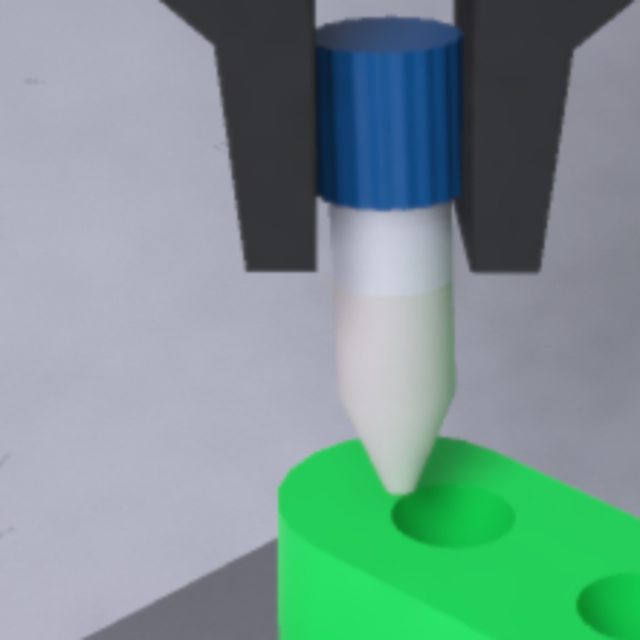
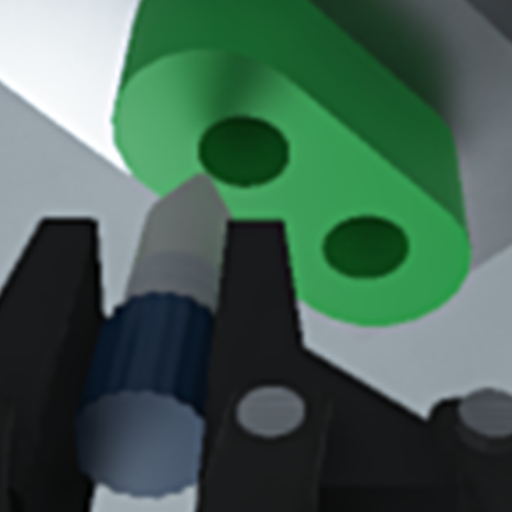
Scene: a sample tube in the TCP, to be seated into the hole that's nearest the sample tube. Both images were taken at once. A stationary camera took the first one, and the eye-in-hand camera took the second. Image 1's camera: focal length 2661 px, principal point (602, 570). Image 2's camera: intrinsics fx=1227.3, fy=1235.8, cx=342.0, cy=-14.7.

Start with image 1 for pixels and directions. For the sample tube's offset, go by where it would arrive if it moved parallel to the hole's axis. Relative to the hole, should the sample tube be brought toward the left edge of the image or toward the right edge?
It should be brought toward the right edge.
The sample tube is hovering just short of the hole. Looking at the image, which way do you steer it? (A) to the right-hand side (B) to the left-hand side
A
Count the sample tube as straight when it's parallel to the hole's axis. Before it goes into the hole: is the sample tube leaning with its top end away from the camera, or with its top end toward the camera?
away
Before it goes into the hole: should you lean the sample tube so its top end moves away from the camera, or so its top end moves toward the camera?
toward
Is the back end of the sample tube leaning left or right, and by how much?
Left, 3°
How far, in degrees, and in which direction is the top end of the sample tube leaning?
3° to the left
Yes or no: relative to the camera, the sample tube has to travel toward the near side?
No
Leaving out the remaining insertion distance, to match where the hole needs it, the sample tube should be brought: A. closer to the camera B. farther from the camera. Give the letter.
B
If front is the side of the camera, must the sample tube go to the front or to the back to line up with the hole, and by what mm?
To the back, 2 mm.
